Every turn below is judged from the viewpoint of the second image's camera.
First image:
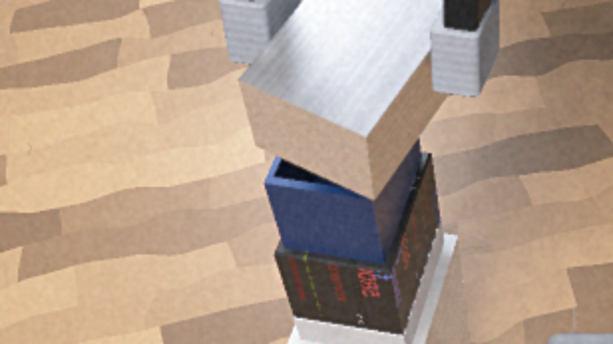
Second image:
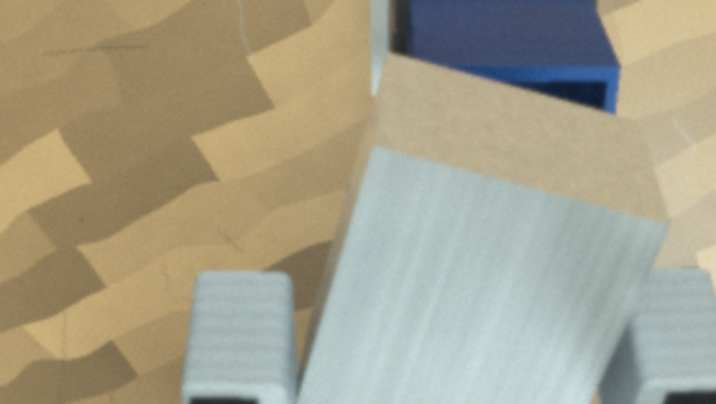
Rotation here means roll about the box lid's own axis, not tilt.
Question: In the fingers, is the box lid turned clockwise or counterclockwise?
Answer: Clockwise

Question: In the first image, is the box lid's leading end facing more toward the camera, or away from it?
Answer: Away

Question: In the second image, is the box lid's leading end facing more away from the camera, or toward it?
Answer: Away
